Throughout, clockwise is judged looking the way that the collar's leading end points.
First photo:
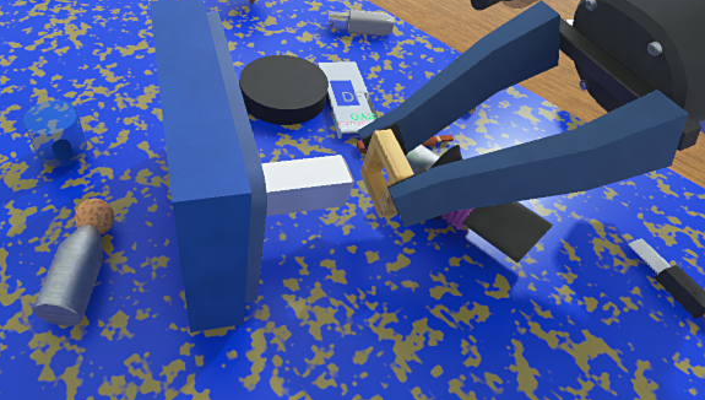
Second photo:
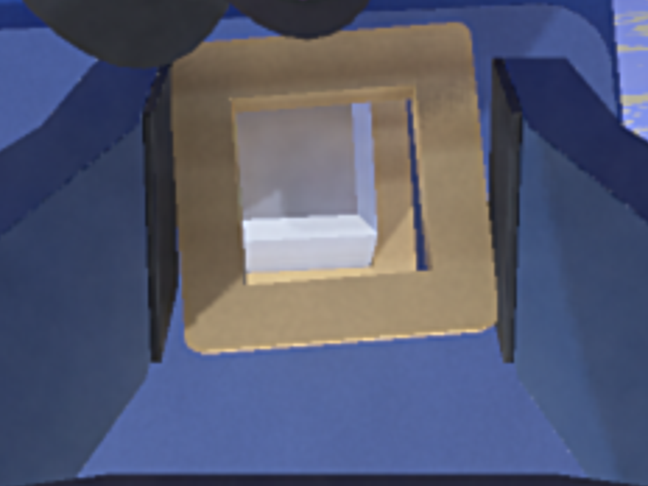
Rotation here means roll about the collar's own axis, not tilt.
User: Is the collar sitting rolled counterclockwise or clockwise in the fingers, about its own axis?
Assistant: Counterclockwise

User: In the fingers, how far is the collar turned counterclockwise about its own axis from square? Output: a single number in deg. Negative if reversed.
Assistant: 5
